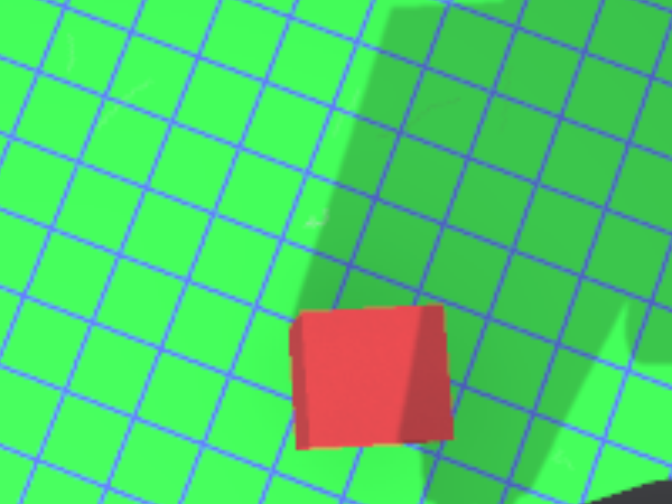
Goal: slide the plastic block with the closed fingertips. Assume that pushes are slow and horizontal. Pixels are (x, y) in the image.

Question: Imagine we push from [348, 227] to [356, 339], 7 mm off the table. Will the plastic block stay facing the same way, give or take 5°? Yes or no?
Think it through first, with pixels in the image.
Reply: In the image, it goes mostly down.
The center of mass is at [365, 381]. Projected to the push's height, it's at [360, 383].
The push's line passes through the center of mass.
Pushing down, through the center of mass, slides it with almost no turn.
Answer: Yes
